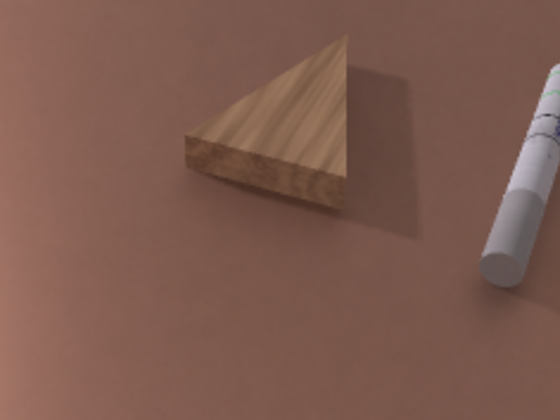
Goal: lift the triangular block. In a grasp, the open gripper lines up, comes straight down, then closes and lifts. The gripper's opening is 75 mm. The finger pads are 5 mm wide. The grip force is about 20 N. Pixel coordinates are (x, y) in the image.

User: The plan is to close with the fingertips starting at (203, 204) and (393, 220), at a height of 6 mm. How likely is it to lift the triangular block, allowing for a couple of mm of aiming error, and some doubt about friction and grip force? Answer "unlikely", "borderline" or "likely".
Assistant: unlikely
